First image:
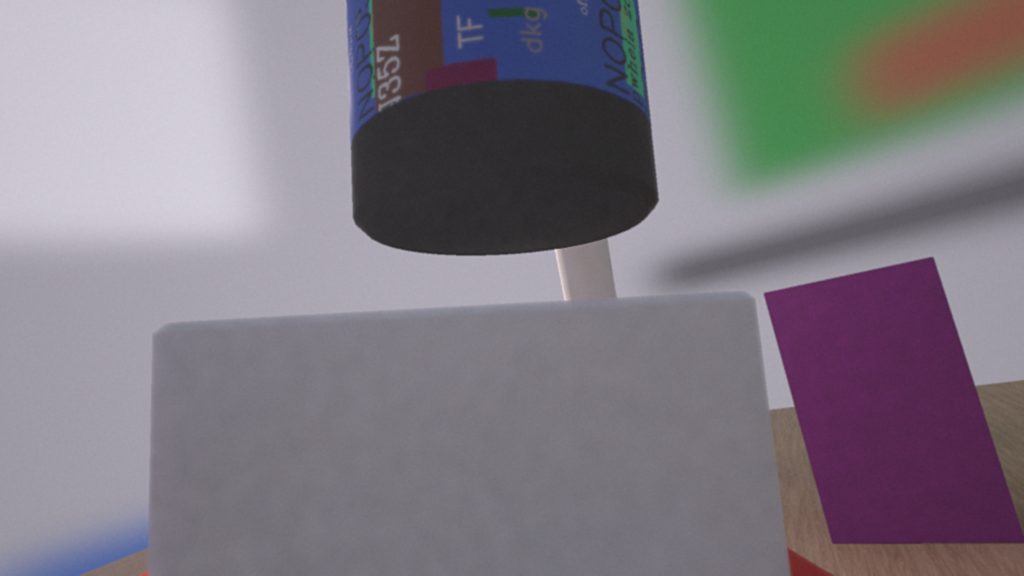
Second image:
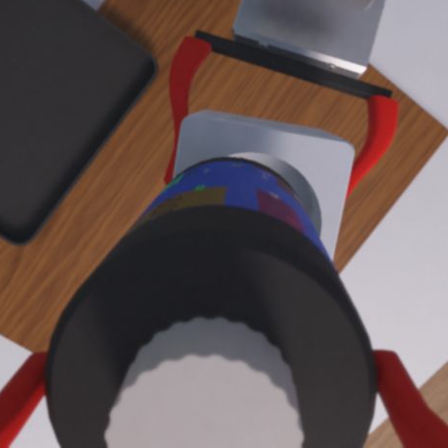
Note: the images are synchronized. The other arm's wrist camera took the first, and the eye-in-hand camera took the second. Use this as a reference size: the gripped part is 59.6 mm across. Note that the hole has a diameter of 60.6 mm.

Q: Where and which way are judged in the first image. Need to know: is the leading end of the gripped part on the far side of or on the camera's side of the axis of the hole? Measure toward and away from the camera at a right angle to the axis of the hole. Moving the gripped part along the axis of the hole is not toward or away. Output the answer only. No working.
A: Far side

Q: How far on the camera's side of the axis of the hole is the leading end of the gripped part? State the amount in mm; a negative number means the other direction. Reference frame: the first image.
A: -0.7
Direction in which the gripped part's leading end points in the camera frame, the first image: [0.07, 0.99, -0.12]
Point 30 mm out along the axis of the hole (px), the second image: (250, 246)
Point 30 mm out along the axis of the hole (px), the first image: (463, 176)
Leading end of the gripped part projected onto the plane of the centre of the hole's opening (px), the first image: (513, 321)
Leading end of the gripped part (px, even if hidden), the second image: (229, 233)
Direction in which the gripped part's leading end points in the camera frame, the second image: [0.00, -0.15, 0.99]
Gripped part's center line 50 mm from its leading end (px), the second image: (223, 283)

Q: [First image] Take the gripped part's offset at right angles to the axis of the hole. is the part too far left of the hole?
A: no
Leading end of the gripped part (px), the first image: (507, 229)

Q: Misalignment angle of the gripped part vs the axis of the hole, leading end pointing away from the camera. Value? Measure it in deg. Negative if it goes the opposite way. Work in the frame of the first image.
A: 0
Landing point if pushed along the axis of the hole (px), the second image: (230, 220)
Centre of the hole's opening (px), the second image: (249, 223)
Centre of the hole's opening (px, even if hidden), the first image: (472, 324)
